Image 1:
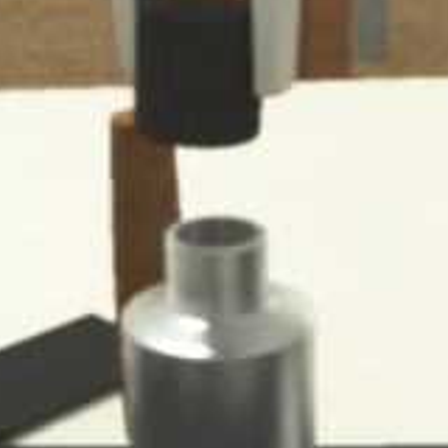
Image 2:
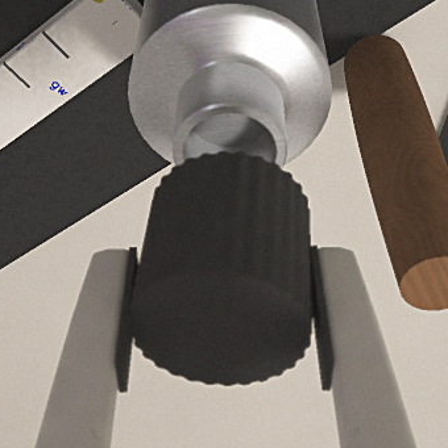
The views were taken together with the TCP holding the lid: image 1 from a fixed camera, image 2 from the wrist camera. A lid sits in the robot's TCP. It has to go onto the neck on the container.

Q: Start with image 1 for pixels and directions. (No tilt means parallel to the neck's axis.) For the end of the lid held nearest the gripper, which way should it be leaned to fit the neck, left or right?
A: left
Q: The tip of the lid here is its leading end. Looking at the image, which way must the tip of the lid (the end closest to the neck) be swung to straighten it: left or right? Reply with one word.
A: right
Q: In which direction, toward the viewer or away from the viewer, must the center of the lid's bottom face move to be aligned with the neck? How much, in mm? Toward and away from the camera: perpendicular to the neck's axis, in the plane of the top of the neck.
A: 5 mm away
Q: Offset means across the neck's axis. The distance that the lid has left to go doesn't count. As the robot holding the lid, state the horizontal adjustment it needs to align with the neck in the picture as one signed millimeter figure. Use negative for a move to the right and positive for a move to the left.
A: -4 mm
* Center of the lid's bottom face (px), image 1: (196, 129)
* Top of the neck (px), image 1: (216, 232)
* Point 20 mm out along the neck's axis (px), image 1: (215, 161)
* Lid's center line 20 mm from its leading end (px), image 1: (200, 52)
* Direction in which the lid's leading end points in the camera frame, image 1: [-0.05, 0.89, 0.45]
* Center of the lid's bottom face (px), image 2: (230, 213)
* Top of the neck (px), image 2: (229, 153)
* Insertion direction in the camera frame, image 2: [0.01, -0.64, 0.77]
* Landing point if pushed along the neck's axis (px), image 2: (230, 130)
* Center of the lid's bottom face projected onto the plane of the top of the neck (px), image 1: (200, 239)
